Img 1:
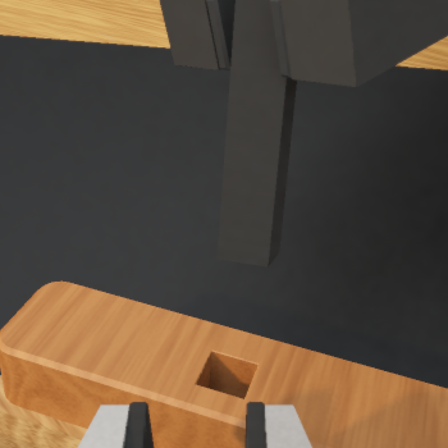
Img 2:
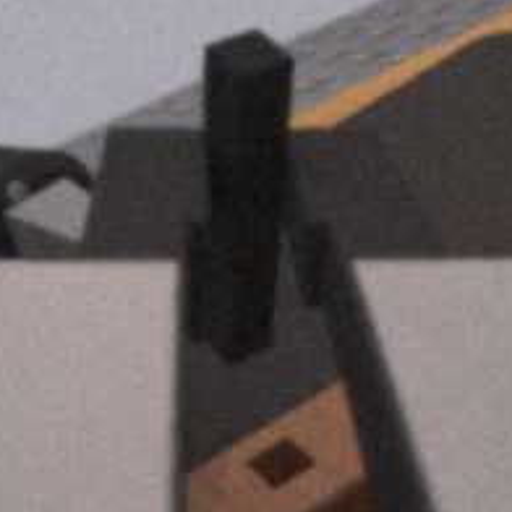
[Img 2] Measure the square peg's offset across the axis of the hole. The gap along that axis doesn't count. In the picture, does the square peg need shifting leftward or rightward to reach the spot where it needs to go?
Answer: It needs shifting rightward.
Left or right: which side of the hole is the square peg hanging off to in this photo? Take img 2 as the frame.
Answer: left
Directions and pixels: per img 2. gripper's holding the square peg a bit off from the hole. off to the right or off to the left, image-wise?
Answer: to the left
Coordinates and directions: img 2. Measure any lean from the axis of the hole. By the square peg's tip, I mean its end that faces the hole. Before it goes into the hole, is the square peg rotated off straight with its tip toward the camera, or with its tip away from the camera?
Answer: It's rotated with its tip away from the camera.
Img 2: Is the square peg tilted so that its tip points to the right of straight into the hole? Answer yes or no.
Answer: no
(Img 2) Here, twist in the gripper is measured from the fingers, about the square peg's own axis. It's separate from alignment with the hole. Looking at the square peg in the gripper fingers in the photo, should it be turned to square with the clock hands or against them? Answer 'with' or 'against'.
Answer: with
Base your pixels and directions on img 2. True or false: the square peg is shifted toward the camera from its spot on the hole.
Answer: False
